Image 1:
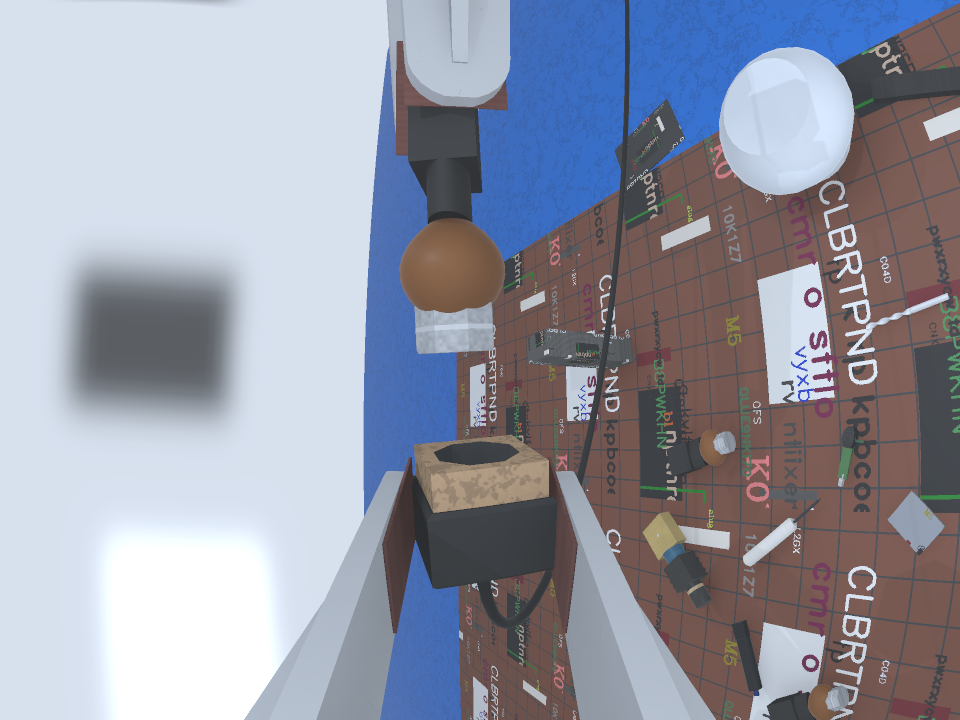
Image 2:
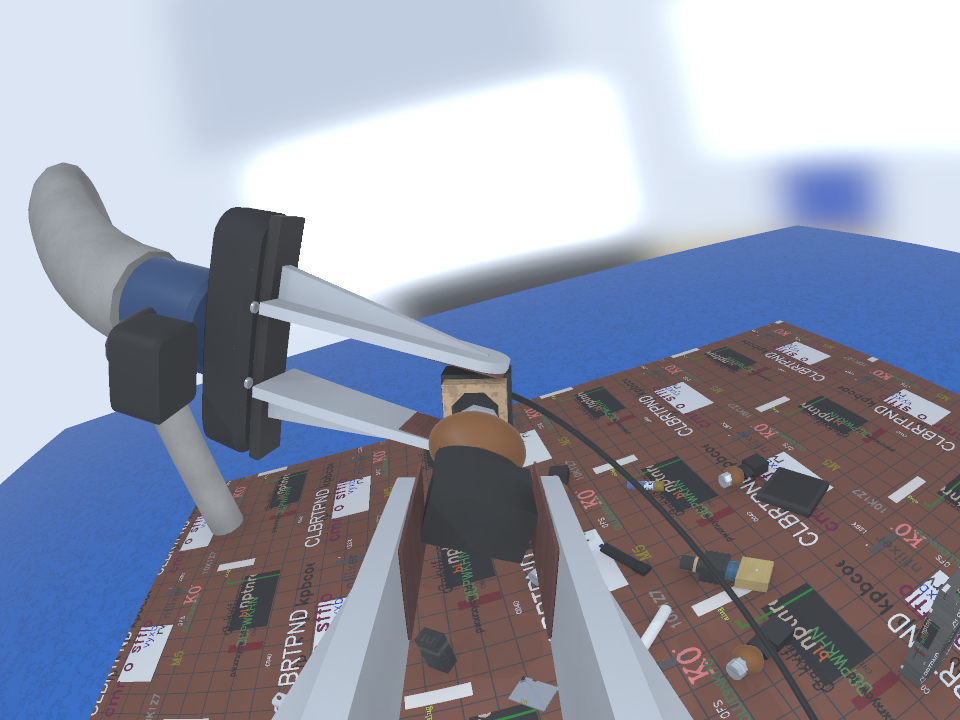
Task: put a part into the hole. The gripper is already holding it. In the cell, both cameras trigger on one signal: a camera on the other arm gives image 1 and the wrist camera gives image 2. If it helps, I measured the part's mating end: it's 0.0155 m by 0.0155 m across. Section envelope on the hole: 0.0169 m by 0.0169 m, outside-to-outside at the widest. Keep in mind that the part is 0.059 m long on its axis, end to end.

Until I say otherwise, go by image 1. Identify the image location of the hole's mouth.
(476, 452)
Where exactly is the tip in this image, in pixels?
(456, 352)
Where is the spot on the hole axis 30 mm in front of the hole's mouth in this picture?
(470, 307)
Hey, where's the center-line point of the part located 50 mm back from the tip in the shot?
(447, 126)
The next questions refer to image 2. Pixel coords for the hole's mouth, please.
(475, 415)
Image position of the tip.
(477, 428)
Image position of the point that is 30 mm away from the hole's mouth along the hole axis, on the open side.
(467, 447)
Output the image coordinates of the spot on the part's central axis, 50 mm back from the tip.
(478, 506)
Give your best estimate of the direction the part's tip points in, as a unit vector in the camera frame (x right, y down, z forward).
[-0.01, -0.23, 0.97]
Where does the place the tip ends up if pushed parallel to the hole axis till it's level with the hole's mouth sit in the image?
(481, 408)
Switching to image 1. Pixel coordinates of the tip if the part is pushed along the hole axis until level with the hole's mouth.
(461, 450)
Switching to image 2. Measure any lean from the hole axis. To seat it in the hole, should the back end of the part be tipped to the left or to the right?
left
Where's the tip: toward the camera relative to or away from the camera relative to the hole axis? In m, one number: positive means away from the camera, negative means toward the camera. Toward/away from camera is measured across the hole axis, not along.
-0.003
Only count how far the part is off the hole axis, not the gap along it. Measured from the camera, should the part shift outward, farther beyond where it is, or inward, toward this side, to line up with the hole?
Outward
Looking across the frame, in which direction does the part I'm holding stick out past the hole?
To the right.
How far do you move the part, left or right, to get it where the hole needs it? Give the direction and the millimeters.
2 mm left
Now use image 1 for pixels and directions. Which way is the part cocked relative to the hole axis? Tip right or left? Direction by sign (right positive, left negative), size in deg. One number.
0
